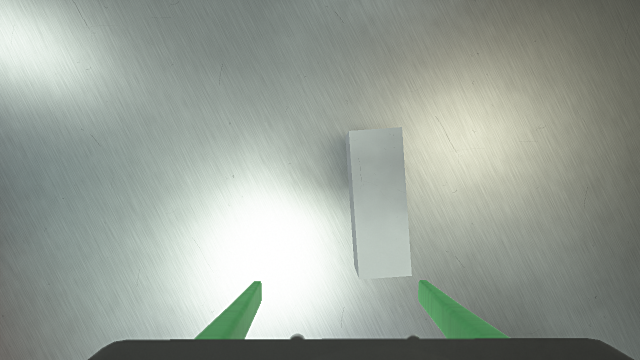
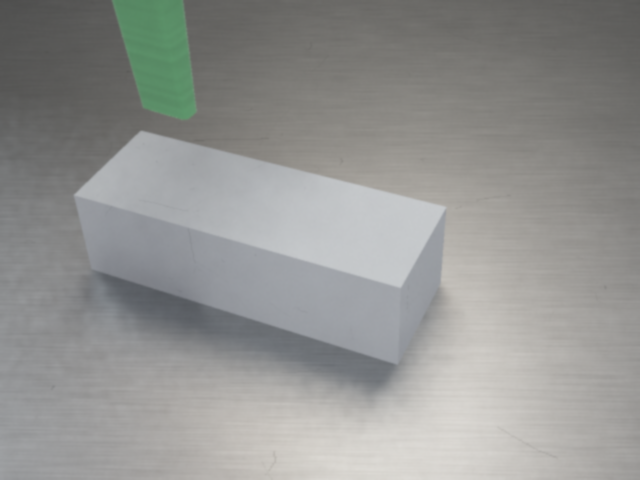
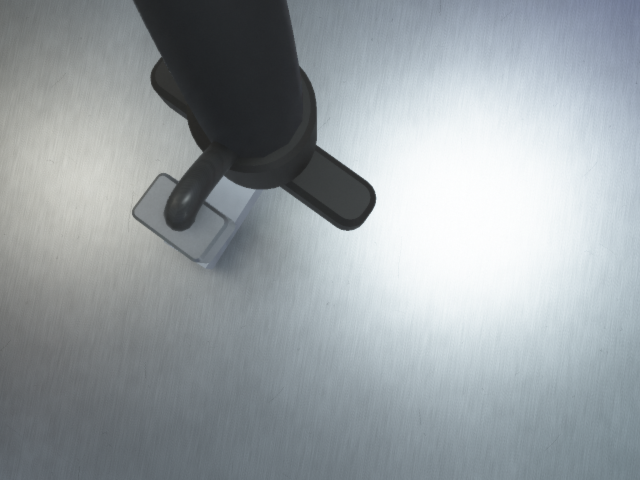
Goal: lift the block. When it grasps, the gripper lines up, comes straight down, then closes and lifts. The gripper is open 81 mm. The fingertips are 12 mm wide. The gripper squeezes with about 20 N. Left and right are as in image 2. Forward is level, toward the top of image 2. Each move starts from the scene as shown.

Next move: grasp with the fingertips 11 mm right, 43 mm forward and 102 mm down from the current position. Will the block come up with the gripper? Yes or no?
Yes

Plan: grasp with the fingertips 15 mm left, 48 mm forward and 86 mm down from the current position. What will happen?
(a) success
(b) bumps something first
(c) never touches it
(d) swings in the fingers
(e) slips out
c

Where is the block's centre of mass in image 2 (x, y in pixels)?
[260, 239]

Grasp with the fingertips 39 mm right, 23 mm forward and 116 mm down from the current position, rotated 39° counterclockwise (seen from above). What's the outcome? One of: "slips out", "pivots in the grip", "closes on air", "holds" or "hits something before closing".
slips out

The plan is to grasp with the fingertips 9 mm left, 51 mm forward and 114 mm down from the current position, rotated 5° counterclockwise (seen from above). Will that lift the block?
Yes.

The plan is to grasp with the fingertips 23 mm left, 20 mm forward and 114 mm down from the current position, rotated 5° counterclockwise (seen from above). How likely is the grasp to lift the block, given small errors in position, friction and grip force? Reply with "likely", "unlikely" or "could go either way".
unlikely

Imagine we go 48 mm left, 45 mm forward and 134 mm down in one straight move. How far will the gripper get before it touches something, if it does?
About 107 mm

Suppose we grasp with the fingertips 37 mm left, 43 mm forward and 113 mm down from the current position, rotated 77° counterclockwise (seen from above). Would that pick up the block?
No

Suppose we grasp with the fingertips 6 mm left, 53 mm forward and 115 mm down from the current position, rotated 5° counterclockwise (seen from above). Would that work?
Yes

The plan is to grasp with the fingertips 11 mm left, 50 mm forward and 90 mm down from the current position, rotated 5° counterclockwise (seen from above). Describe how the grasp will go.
The fingers miss it, and close on air.

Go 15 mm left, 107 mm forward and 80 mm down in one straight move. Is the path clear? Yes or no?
Yes

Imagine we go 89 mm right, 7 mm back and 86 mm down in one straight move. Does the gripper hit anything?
No.
